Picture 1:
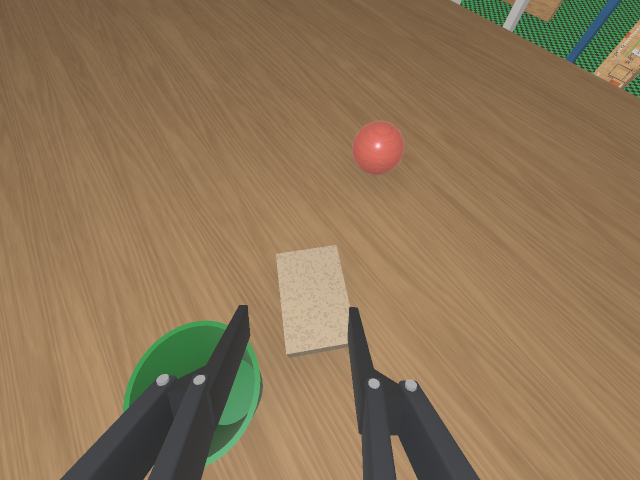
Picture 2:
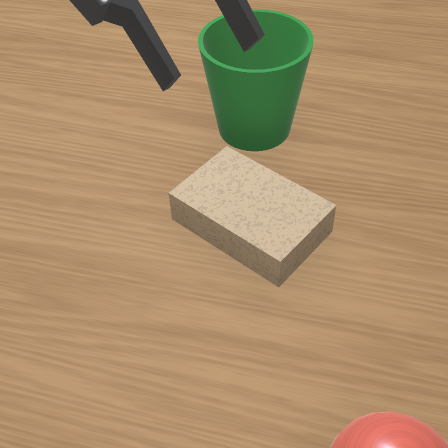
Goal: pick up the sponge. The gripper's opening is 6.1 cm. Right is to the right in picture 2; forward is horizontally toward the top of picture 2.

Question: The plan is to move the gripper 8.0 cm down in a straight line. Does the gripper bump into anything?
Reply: Yes.
